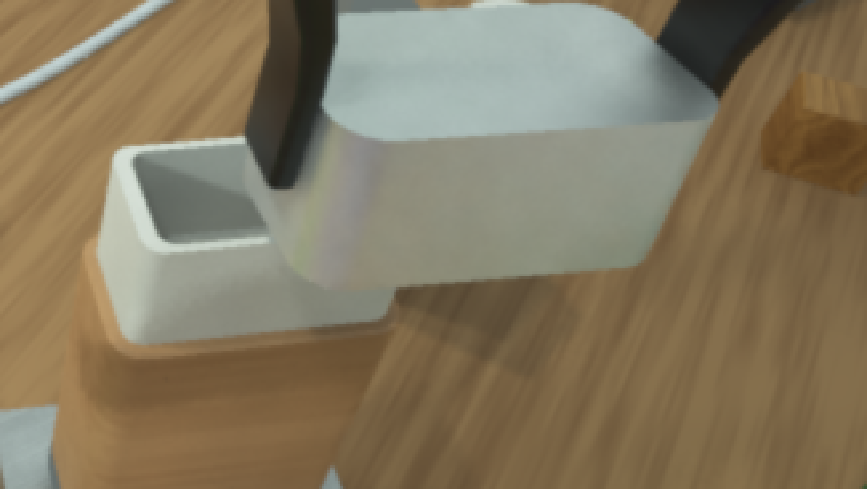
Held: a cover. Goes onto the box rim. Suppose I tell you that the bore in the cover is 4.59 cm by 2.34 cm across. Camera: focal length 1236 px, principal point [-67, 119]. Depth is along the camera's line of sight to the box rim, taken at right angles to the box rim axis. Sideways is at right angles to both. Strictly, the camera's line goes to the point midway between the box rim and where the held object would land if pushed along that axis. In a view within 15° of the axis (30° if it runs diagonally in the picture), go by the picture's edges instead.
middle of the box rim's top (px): [267, 186]
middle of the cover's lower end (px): [438, 211]
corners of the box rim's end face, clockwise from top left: [108, 148], [375, 125], [435, 226], [146, 255]
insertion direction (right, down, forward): [-0.02, 0.72, 0.69]
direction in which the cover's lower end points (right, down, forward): [-0.03, 0.81, 0.58]
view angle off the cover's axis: 54°
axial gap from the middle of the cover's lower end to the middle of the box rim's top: 10.5 mm
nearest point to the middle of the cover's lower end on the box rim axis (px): [282, 137]
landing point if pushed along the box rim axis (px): [416, 259]

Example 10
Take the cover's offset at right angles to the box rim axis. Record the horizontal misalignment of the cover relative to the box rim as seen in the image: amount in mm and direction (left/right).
23.3 mm right

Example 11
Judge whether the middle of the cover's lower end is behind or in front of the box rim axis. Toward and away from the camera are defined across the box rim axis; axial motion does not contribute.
in front

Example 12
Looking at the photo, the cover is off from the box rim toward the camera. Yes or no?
Yes

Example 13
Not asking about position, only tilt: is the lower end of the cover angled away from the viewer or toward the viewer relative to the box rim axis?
toward

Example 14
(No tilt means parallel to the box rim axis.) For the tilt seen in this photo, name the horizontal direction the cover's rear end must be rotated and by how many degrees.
Right, 3°

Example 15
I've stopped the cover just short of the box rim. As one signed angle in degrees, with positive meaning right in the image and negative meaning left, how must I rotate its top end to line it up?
3°

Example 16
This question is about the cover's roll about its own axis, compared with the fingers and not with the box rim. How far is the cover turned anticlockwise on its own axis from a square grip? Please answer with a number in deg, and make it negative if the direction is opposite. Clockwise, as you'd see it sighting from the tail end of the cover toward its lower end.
0

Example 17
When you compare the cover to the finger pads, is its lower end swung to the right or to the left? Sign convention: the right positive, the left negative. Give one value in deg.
-2
